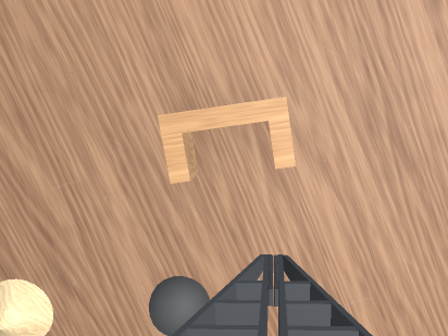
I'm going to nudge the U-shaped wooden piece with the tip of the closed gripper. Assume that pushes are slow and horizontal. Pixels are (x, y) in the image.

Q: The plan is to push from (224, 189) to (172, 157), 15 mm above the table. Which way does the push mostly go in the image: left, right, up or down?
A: left

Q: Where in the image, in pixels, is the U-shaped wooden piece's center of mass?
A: (228, 130)

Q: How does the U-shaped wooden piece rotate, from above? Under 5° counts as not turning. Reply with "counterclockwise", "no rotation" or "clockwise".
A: clockwise
